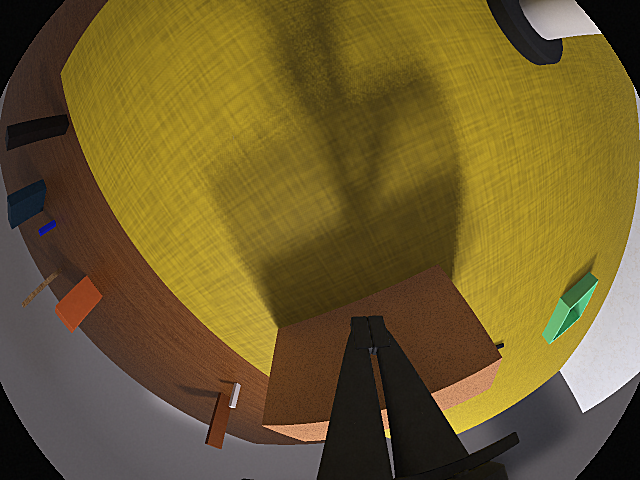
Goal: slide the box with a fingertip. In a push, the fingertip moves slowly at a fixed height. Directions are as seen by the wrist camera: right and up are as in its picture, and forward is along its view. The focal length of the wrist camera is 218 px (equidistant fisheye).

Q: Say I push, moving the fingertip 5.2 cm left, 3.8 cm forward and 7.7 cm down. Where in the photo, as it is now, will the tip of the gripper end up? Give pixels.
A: [288, 385]

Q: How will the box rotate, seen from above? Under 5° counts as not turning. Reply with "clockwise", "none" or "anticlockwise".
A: anticlockwise
